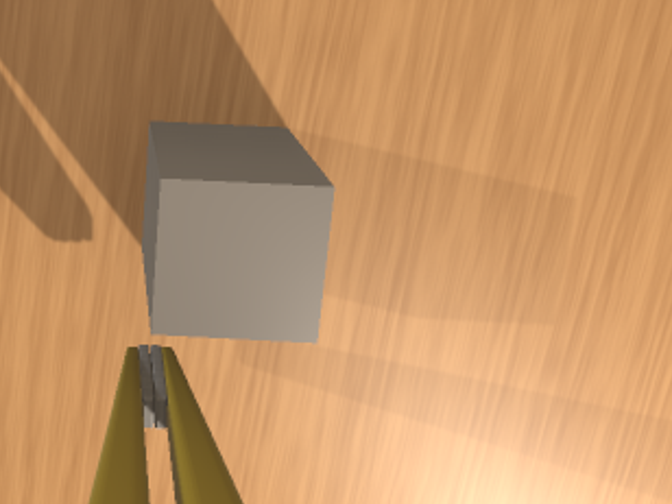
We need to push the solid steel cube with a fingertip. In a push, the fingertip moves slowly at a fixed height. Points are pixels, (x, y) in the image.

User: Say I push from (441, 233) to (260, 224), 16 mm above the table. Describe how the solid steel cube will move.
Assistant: It slides along with almost no turn.
